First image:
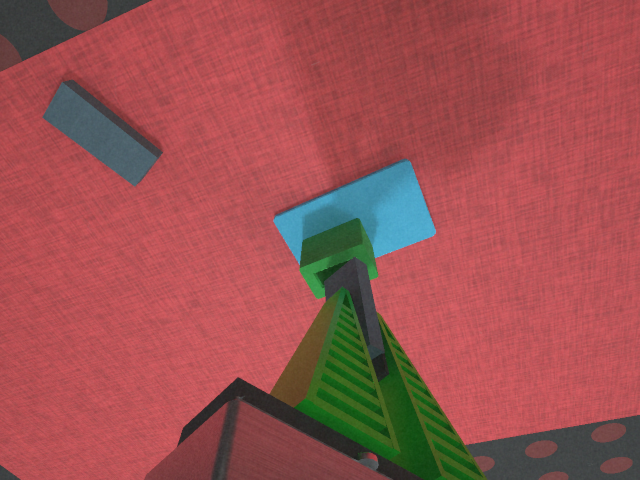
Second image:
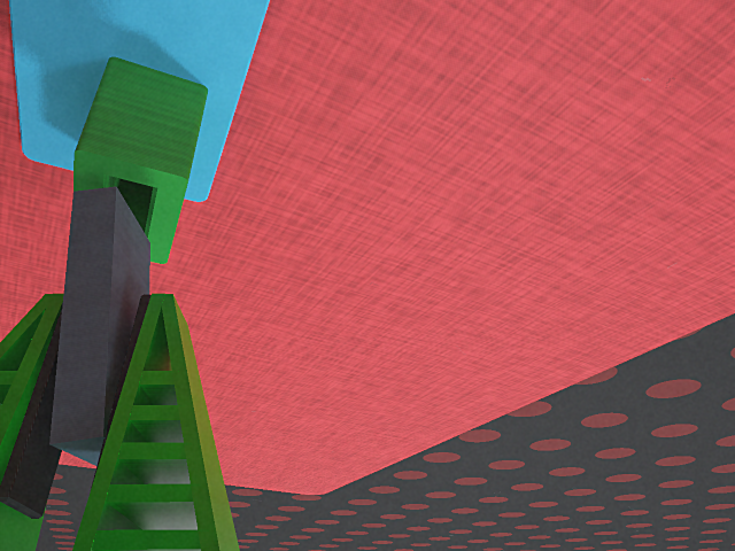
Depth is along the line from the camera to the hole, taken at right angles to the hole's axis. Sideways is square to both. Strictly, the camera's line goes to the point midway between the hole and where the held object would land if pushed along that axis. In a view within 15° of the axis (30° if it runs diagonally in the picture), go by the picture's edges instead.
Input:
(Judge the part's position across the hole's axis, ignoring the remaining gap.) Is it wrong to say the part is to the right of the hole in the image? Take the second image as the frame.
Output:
Yes
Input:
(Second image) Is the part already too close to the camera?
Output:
Yes
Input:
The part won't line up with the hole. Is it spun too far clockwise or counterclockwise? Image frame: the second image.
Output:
It's spun 23° too far counterclockwise.
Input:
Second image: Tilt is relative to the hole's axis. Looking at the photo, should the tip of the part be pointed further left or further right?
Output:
It should be pointed further right.
